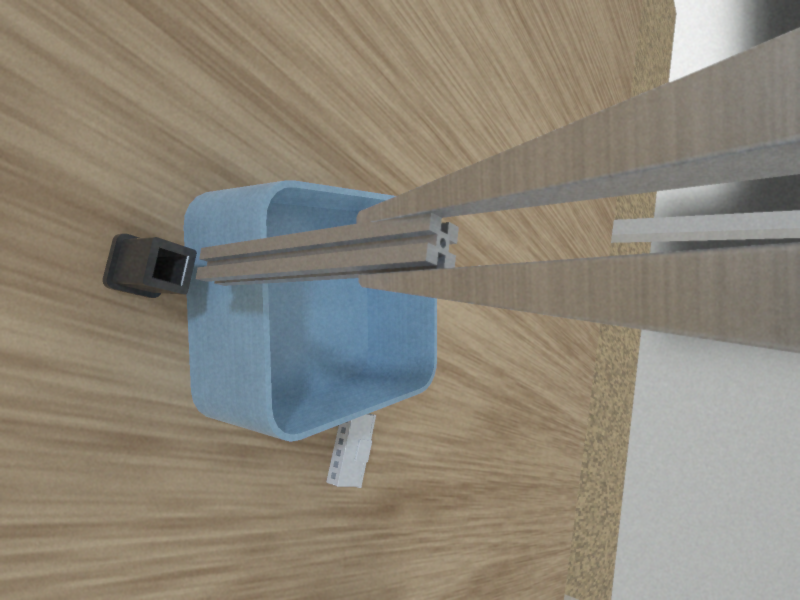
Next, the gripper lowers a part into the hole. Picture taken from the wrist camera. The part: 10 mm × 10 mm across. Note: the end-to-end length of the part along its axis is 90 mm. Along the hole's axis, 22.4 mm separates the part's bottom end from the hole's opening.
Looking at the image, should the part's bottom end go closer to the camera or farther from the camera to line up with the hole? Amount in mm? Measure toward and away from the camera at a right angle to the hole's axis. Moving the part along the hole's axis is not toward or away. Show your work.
Tip at [213, 267], hole at [170, 266]
Gap along the axis ≈ 22.4 mm
Pushed straight in, it lands at [174, 267]
Its miss has a component of 3.9 px farther from the camera
Scale that way ≈ 2.77 px/mm
Offset = 3.9 / 2.77 = 1.4 mm
Final answer: Closer, 1.4 mm
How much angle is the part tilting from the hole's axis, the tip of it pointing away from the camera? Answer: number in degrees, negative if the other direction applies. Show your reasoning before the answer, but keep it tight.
If it were straight, the part would be seen about 33° from end-on
It's seen about 30° from end-on
Its rear end leans 33 - 30 = 3° closer to the camera, so its tip points farther from the camera
Final answer: +3
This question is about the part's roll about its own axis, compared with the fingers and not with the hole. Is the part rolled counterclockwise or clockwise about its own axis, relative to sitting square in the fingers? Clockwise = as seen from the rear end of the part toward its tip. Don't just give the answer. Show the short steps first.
Across its tip, its midline runs from [210, 282] to [215, 252]
Square in the fingers, that would run from [213, 282] to [212, 251]
So it's rolled about 13° clockwise
Final answer: Clockwise
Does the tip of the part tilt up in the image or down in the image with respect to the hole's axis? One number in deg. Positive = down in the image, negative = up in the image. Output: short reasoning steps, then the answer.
Tip at [213, 267]
50 mm back along its center line: [316, 256]
If it were straight, that would be at [325, 267]
The difference has a component of 10.9 px up in the image
At about 3.88 px/mm, that's 10.9 / 3.88 = 2.8 mm
Its rear end leans asin(2.8 / 50) = 3° that way, so its tip points down in the image
Final answer: +3
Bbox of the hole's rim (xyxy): [152, 247, 187, 284]
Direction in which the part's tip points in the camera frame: [-0.76, 0.01, 0.65]
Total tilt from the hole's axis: 5 degrees
